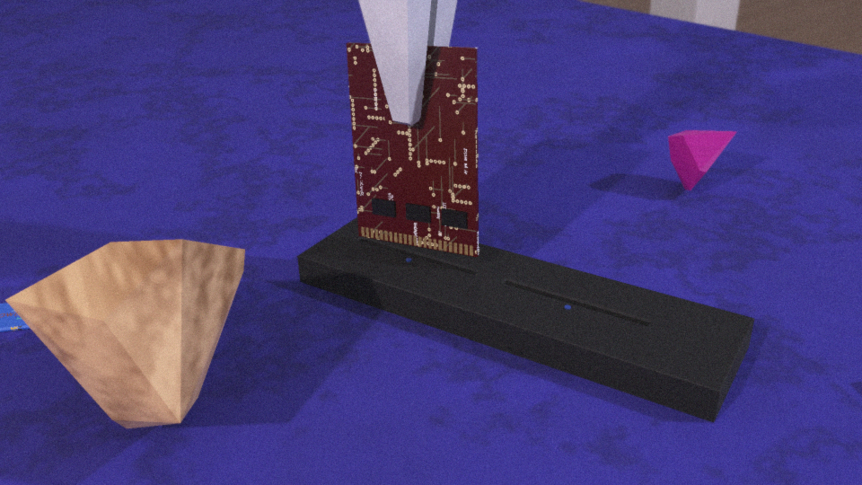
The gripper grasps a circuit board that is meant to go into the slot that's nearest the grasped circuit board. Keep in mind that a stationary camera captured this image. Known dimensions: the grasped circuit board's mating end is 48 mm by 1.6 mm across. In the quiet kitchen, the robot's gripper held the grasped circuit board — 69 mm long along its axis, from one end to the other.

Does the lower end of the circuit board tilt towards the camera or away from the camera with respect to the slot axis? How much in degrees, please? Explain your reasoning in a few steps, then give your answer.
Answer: If it were straight, the circuit board would be seen about 61° from end-on
It's seen about 69° from end-on
Its top leans 69 - 61 = 8° away from the camera, so its lower end points towards the camera
Answer: Towards, 8°
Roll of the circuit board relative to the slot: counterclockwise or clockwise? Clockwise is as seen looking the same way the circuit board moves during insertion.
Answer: Counterclockwise
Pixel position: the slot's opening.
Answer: x=416, y=254
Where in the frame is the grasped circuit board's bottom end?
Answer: x=416, y=245
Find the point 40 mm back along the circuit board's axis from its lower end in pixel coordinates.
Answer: x=412, y=133
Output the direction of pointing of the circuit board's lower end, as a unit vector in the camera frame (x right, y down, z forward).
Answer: [0.03, 0.93, 0.36]
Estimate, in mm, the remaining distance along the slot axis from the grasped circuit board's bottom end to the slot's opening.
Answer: 3.5 mm
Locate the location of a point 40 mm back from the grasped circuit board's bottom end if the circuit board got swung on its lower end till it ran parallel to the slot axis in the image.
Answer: x=413, y=138
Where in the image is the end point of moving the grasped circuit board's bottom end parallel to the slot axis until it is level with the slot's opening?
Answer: x=416, y=254
